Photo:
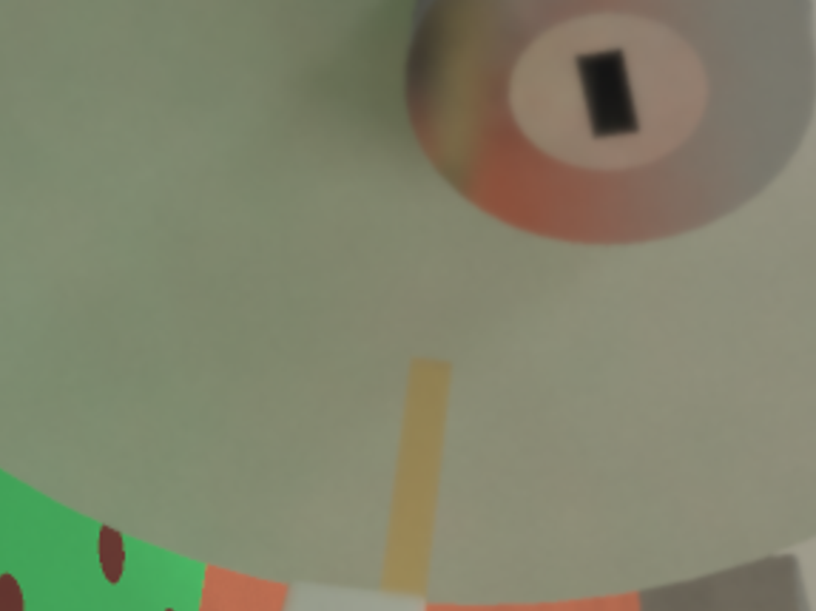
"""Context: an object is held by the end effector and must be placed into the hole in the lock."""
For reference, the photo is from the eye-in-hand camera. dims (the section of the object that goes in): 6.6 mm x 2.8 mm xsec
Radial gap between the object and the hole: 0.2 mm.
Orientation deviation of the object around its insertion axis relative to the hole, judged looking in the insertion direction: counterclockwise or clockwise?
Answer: clockwise

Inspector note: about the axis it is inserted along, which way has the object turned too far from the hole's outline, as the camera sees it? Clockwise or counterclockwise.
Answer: clockwise

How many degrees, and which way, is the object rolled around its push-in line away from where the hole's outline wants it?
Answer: 19° clockwise.

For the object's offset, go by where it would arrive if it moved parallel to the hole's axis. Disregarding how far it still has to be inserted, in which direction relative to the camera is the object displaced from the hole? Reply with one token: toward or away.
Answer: away

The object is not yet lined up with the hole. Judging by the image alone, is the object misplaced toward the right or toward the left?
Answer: Toward the left

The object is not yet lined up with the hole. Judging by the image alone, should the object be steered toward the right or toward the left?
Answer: Toward the right
